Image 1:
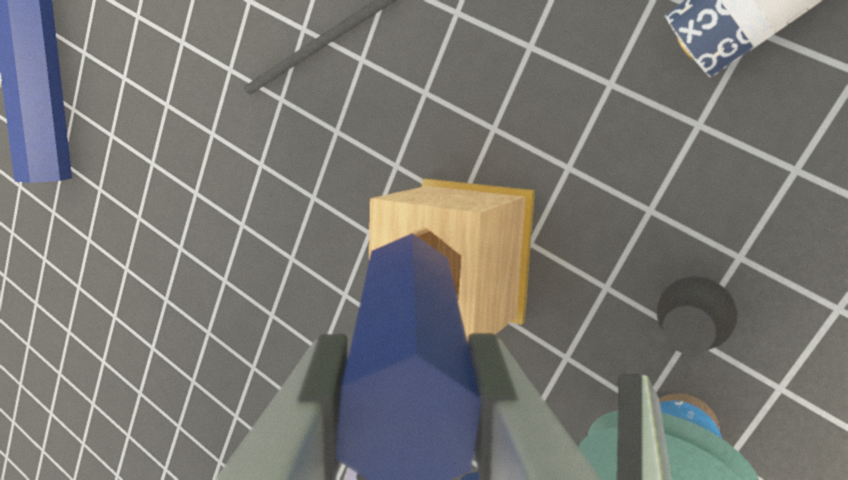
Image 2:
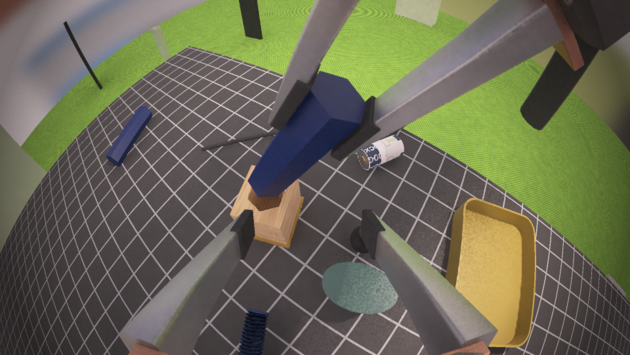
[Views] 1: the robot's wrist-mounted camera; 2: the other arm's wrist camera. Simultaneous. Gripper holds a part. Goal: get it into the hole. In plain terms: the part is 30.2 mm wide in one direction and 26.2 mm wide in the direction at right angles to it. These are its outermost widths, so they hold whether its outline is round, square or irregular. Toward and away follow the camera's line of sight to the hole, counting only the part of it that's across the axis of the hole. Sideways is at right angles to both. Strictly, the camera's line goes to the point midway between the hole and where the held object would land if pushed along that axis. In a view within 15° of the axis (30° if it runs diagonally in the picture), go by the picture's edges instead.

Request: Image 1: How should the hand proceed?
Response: Tilt the part's tail end 14.7° toward the top of the picture and 25.7° to the far side, pivoting on its tip. Roll it 4.1° counterclockwise, as seen from its tail end. Move the part 1.3 mm toward the bottom of the picture and 3.4 mm to the far side. Then slide it straight in.
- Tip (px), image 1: [407, 275]
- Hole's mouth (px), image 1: [423, 272]
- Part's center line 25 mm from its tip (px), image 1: [407, 298]
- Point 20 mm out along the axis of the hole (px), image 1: [396, 284]
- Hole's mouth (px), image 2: [266, 193]
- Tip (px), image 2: [266, 181]
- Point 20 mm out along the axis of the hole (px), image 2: [261, 181]
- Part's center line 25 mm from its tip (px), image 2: [276, 168]
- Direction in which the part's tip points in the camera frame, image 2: [-0.46, 0.36, 0.81]
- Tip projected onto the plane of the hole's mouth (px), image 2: [269, 191]
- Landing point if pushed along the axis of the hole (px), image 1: [429, 265]
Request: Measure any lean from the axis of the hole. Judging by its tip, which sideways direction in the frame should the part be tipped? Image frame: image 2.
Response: Right
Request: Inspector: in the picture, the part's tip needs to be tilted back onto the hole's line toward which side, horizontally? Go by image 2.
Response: Right
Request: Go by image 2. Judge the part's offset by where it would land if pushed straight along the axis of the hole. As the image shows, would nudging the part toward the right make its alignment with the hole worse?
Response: Yes
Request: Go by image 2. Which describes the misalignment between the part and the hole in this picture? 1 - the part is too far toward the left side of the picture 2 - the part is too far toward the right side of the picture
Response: 2
